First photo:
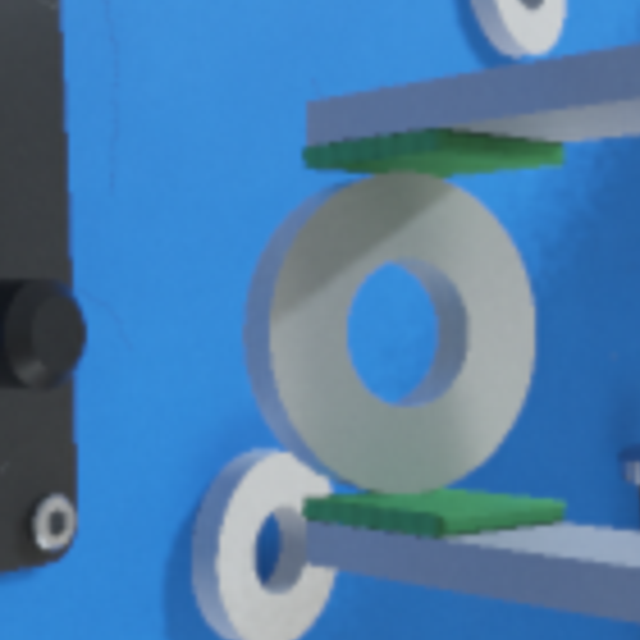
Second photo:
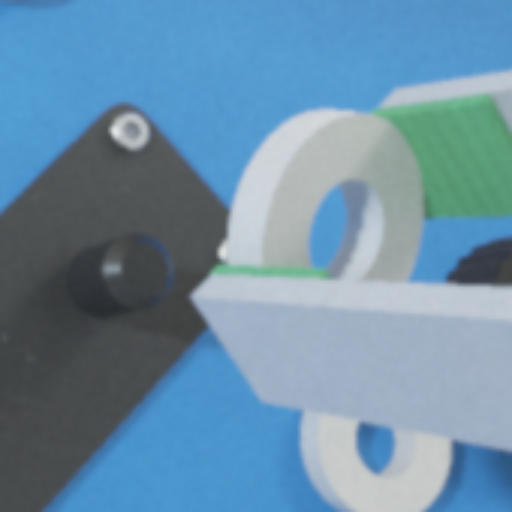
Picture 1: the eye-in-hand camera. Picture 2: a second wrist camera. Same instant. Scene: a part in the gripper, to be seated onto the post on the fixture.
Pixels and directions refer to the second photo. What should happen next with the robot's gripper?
Swing the part's back end 20.9° up in the image and 11.0° closer to the camera, pivoting on its leading end. Then guide it straight on.
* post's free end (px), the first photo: [59, 334]
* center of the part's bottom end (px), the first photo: [378, 333]
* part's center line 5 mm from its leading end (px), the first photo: [408, 332]
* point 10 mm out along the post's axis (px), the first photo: [125, 334]
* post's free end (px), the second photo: [145, 269]
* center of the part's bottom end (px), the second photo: [310, 226]
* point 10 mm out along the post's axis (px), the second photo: [177, 261]
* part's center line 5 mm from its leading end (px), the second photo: [345, 233]
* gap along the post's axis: 0.0416 m
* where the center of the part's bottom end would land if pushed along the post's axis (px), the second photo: [144, 270]
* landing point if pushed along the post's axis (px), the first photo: [59, 333]
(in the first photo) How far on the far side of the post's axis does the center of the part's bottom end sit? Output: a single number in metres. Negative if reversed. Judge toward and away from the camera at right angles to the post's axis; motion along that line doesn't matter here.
0.0000
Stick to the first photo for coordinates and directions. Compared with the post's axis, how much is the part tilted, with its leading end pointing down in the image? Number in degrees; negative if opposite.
+0.1
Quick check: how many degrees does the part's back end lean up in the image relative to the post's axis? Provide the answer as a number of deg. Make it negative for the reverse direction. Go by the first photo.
+0.1
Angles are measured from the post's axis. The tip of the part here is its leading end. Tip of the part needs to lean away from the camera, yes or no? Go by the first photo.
No
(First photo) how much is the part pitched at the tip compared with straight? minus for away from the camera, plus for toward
-23.5°
